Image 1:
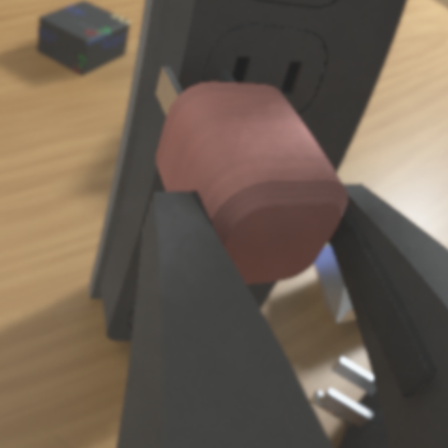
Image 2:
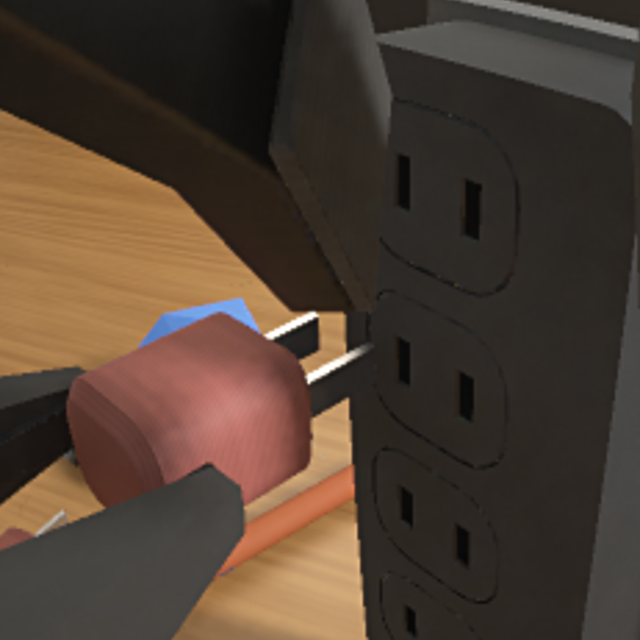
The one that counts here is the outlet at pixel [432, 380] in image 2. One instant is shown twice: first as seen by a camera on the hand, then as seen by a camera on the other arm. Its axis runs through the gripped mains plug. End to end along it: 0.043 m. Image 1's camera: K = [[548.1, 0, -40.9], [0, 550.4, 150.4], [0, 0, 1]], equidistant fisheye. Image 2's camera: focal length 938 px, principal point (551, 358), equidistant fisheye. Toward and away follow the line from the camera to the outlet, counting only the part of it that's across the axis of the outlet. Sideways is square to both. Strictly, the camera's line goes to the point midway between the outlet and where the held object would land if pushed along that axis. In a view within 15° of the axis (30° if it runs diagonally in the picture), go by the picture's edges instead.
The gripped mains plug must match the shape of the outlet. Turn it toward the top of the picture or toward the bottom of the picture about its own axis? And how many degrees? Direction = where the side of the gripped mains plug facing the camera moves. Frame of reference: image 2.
up, 1.2°
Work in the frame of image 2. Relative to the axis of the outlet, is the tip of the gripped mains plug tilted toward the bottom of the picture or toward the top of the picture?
up
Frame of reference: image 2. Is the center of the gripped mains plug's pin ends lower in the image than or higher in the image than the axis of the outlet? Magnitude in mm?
higher, 10.2 mm
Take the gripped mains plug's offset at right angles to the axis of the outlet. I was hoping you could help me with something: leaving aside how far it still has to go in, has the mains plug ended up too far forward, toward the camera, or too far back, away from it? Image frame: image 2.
back
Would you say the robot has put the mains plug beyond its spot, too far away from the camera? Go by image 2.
Yes
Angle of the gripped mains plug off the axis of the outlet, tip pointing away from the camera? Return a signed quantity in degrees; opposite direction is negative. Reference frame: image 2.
2.8
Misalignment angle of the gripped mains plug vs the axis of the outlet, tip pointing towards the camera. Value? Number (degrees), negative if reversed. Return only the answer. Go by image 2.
-2.8
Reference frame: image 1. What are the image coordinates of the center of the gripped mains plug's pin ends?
(191, 80)
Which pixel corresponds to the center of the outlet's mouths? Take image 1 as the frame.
(266, 76)
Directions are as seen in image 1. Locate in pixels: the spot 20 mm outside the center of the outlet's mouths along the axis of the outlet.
(304, 136)
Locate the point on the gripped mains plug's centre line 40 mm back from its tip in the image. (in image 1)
(270, 231)
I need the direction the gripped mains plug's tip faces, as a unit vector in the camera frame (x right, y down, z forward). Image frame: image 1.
[0.02, -0.64, 0.77]
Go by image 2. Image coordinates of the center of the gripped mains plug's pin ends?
(345, 345)
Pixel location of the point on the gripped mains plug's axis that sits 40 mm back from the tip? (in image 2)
(125, 463)
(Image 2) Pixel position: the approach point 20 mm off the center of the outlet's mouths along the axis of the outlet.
(322, 439)
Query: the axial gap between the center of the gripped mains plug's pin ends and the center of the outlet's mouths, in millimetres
1.7 mm
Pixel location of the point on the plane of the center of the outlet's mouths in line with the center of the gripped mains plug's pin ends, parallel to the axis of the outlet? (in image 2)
(353, 341)
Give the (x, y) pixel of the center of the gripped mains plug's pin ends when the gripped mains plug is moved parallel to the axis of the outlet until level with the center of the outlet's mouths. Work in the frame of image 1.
(189, 75)
